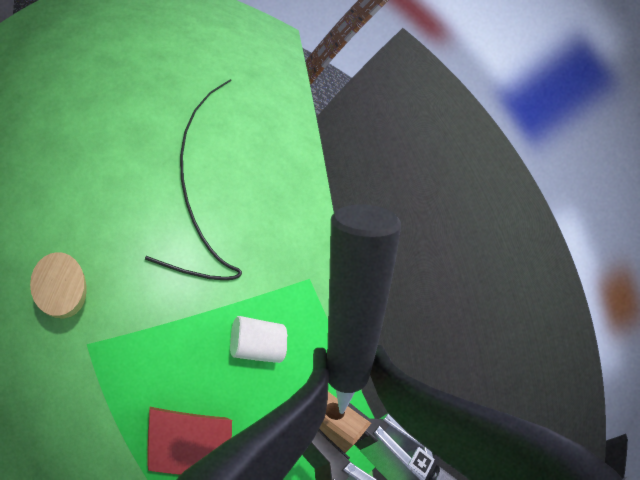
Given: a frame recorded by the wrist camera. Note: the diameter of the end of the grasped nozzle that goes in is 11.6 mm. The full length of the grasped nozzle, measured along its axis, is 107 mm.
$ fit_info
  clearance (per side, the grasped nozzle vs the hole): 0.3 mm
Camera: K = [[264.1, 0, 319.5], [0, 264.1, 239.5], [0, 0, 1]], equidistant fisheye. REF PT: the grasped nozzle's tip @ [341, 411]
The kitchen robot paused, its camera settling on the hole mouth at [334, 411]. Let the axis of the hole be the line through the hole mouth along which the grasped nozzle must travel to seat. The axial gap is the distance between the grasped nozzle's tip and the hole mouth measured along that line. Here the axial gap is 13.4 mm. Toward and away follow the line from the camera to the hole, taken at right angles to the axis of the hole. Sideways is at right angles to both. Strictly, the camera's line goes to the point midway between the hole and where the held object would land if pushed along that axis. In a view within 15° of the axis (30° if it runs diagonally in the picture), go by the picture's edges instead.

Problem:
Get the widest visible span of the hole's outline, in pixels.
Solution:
21
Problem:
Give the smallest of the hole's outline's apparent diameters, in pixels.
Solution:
16
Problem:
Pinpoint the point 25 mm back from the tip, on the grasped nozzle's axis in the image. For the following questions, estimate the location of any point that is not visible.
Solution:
[345, 390]
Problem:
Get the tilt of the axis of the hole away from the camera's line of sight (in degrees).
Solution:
36
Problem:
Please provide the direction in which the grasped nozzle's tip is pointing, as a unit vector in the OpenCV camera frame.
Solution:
[0.00, 0.87, 0.49]
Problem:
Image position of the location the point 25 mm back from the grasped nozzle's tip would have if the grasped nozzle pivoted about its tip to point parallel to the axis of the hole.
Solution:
[359, 385]
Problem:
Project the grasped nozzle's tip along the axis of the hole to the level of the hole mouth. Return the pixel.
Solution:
[334, 423]
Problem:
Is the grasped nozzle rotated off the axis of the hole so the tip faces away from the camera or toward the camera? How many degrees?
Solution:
14° away
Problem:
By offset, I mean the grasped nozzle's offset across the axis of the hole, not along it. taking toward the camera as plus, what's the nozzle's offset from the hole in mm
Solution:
+7.7 mm
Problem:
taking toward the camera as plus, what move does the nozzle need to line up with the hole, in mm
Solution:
-7.7 mm
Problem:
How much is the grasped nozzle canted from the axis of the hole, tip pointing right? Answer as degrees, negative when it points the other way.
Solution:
10
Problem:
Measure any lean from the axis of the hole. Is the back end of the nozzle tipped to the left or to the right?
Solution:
left
